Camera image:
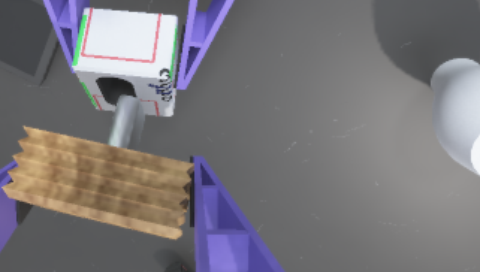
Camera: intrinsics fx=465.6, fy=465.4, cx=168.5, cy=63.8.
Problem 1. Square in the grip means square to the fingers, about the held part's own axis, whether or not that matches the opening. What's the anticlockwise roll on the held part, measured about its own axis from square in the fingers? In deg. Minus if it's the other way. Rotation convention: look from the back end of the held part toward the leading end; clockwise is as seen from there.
0
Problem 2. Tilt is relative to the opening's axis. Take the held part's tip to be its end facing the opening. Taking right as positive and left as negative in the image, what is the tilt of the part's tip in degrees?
6°
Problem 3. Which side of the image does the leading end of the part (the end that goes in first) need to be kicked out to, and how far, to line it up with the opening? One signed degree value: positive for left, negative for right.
6°
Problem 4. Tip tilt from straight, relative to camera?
2° toward the camera.
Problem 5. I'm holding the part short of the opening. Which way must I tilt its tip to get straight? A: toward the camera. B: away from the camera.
B
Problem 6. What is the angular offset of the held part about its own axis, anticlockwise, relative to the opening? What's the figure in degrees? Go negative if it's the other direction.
0
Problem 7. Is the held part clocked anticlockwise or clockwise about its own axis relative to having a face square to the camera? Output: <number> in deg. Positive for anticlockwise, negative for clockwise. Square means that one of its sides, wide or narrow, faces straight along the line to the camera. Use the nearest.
10
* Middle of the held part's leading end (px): [133, 106]
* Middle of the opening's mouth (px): [118, 93]
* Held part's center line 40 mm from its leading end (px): [105, 212]
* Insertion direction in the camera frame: [0.11, -0.92, 0.38]
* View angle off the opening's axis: 72°
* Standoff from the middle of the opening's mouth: 4.5 mm
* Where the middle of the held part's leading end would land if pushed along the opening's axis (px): [134, 95]
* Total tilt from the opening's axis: 6°
